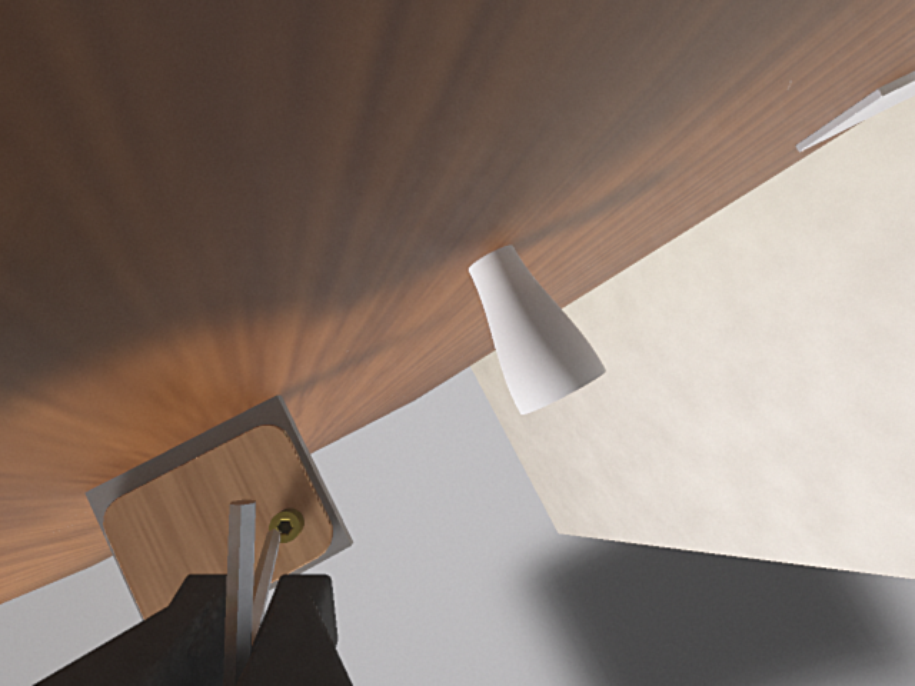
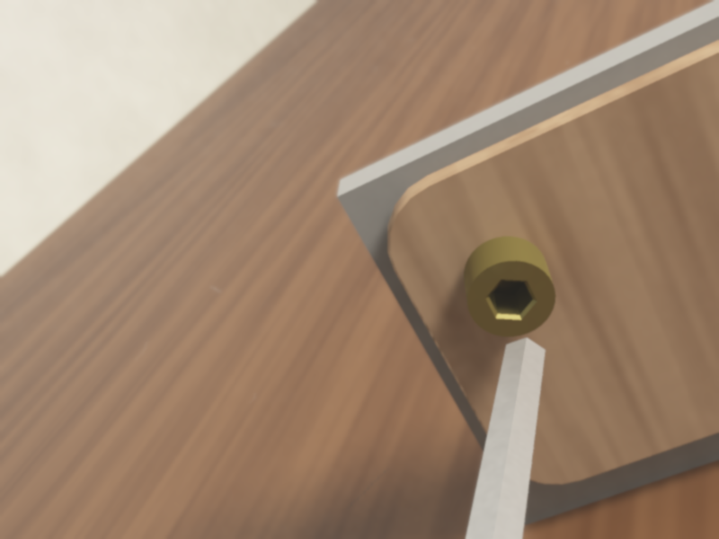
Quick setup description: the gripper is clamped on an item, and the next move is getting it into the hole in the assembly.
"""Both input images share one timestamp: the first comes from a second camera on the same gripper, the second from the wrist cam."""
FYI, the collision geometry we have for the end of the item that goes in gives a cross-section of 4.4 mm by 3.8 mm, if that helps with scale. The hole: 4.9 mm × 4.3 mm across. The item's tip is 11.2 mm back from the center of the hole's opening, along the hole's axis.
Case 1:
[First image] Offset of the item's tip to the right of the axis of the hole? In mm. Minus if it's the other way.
-0.1

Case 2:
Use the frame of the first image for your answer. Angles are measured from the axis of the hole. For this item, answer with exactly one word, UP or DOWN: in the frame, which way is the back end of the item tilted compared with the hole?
DOWN

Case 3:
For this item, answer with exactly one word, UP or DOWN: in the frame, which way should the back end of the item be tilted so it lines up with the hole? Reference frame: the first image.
UP
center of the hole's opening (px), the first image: x=284, y=527
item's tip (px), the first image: x=273, y=535
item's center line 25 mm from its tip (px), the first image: x=266, y=564
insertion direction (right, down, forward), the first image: [-0.05, 0.12, 0.99]
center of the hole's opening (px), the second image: x=511, y=299
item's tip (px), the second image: x=524, y=355
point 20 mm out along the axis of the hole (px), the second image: x=536, y=409
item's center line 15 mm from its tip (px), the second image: x=510, y=443
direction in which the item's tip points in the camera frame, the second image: [0.25, -0.40, 0.88]
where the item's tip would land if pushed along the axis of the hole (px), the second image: x=512, y=299
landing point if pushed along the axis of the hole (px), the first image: x=284, y=527

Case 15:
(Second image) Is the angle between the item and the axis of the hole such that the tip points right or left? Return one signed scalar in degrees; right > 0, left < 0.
10.7
